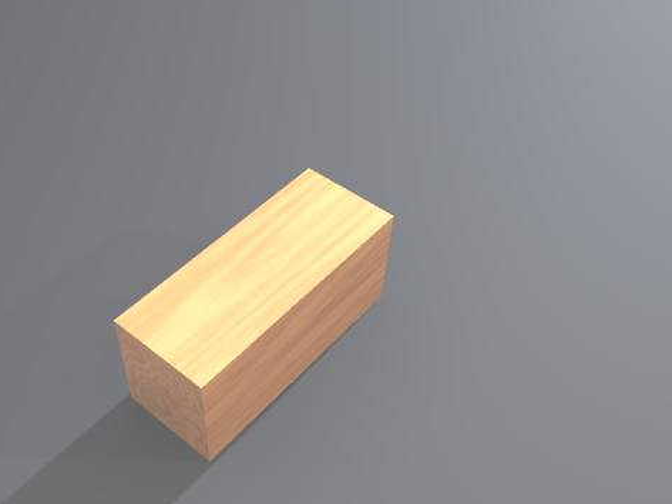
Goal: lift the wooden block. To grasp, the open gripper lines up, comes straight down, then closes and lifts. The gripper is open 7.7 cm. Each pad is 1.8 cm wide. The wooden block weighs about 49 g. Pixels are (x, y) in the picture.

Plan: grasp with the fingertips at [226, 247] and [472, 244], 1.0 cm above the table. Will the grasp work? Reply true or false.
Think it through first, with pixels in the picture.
Way in: clear.
The fingers overlap it by 2.5 cm from their tips.
They meet a corner or a slope.
That's too steep for friction to hold.
Answer: false
